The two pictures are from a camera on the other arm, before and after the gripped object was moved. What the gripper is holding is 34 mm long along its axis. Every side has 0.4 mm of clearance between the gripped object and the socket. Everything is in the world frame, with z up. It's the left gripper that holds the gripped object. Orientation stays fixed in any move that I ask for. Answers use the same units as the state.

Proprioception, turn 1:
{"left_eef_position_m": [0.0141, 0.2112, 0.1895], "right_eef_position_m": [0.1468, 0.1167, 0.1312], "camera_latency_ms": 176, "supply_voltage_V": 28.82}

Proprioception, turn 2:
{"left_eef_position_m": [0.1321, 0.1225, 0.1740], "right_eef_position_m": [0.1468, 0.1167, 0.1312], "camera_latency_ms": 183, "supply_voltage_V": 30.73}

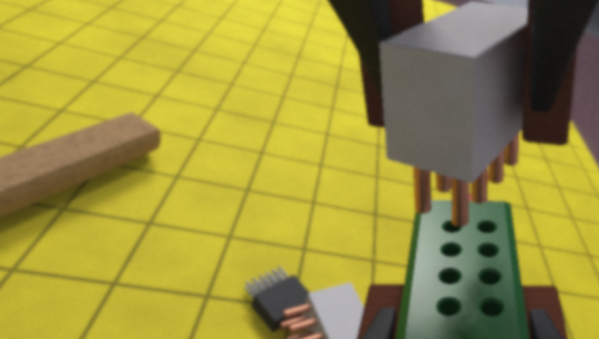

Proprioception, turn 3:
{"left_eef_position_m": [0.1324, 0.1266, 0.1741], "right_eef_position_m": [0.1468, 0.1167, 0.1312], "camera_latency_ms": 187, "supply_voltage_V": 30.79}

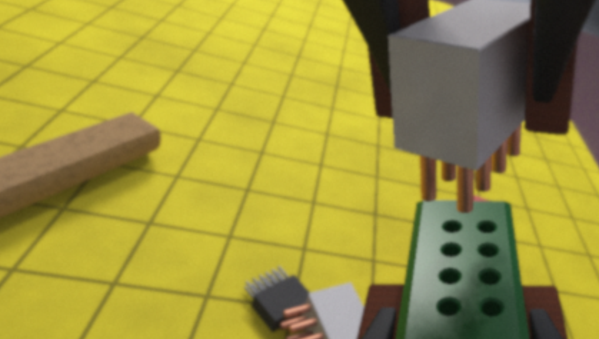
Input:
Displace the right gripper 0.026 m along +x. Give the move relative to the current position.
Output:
[0.0260, 0.0000, 0.0000]

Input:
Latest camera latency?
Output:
187 ms

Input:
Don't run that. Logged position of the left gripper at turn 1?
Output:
[0.0141, 0.2112, 0.1895]

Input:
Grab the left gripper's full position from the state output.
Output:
[0.1324, 0.1266, 0.1741]
